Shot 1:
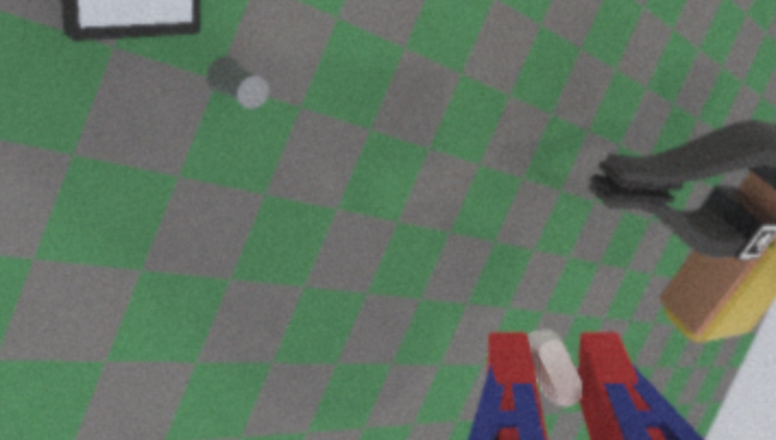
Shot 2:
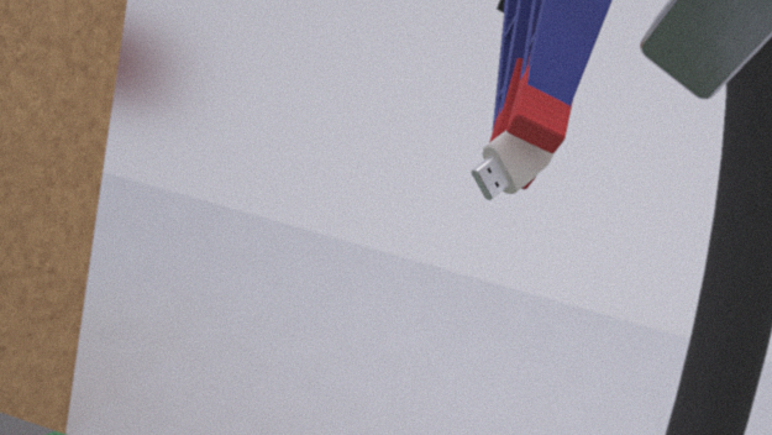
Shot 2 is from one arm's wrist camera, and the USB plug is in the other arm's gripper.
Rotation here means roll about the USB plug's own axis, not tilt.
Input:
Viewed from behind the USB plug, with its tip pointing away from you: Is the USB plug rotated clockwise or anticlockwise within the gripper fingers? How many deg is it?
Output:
Anticlockwise, 26.0°
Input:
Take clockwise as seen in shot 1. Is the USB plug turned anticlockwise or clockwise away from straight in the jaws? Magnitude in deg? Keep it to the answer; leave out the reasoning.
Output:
Anticlockwise, 26.0°
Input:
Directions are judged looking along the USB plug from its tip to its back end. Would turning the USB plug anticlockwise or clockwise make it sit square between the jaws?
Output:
Anticlockwise
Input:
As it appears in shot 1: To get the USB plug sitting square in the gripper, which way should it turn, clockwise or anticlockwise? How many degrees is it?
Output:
Clockwise, 26.0°
